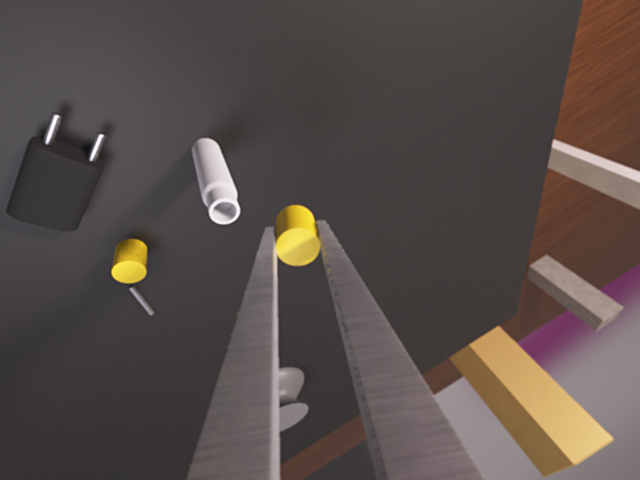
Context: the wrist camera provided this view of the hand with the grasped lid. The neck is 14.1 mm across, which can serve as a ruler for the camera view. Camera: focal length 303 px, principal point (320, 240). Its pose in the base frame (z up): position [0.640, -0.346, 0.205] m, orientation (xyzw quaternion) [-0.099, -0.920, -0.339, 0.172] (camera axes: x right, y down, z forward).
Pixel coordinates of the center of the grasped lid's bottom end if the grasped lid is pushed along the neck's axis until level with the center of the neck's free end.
(290, 214)
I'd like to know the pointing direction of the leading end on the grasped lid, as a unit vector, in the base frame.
[-0.24, 0.18, -0.95]
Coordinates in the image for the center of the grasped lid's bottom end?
(295, 222)
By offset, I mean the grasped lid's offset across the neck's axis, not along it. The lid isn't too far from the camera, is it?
Yes, it is.
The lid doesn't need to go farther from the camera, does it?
No, it doesn't.
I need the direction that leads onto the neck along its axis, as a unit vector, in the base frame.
[0.00, 0.00, -1.00]
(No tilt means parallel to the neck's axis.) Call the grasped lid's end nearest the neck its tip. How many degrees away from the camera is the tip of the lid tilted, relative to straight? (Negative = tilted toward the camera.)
13°
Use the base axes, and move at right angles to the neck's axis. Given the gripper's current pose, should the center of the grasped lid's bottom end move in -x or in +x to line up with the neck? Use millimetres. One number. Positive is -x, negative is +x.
-31.5
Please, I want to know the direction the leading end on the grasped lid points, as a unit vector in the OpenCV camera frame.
[-0.13, -0.50, 0.86]
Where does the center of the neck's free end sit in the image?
(224, 211)
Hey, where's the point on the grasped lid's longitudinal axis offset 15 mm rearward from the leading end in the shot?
(296, 236)
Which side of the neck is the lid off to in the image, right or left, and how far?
Right, 29.2 mm
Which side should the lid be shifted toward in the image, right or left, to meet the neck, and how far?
Left, 29.2 mm
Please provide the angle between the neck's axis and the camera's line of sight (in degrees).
33
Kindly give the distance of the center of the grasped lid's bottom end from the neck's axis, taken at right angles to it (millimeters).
33.8
